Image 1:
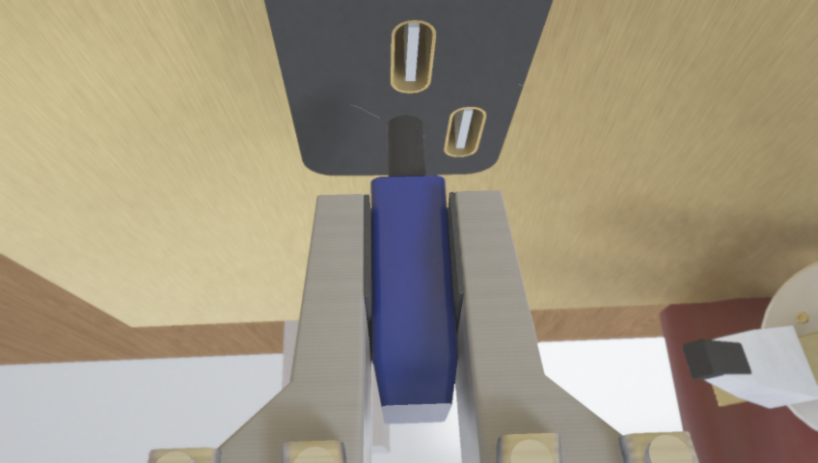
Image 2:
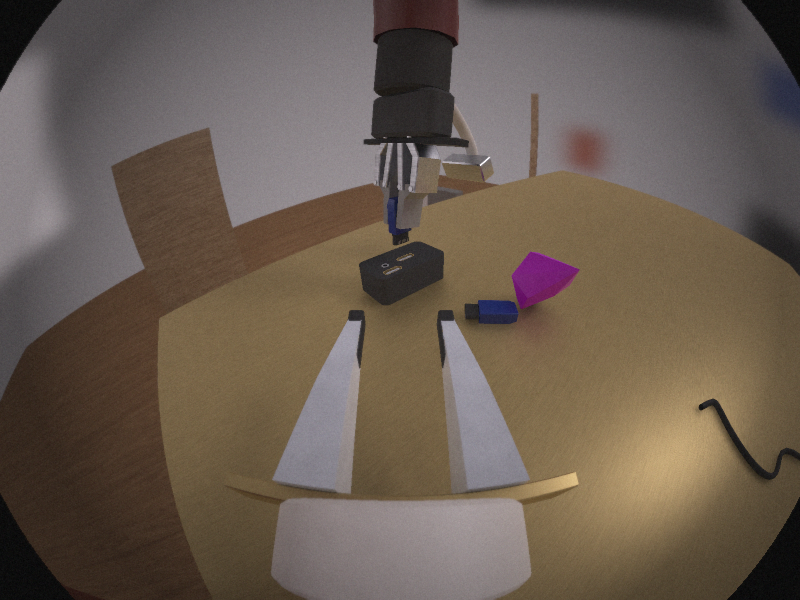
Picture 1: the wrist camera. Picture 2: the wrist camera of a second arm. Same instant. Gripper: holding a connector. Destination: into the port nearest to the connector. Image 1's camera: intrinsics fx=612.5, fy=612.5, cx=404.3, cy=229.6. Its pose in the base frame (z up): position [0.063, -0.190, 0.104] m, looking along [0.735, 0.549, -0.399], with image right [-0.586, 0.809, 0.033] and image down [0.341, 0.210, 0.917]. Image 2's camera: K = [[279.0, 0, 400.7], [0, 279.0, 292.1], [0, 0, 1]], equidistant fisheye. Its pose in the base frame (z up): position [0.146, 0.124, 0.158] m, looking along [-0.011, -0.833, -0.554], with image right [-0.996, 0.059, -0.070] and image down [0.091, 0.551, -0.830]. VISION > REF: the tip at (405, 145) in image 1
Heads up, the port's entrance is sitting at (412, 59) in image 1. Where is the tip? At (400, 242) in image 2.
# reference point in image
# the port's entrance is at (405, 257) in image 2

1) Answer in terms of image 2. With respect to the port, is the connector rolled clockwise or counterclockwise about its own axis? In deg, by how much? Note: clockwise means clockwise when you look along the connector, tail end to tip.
Counterclockwise, 1.7 deg
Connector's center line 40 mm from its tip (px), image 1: (414, 370)
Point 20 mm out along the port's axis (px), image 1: (416, 152)
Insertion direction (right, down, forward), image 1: [-0.03, -0.92, 0.40]
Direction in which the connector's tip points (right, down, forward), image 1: [-0.03, -0.90, 0.43]
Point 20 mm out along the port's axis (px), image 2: (404, 239)
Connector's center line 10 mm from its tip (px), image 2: (400, 233)
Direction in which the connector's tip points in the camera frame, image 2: [0.04, 0.84, 0.54]
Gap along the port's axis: 16.8 mm
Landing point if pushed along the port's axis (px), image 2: (402, 257)
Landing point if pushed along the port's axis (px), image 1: (402, 69)
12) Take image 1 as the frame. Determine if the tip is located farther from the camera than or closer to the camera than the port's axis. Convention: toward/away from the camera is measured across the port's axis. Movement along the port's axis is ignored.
Farther
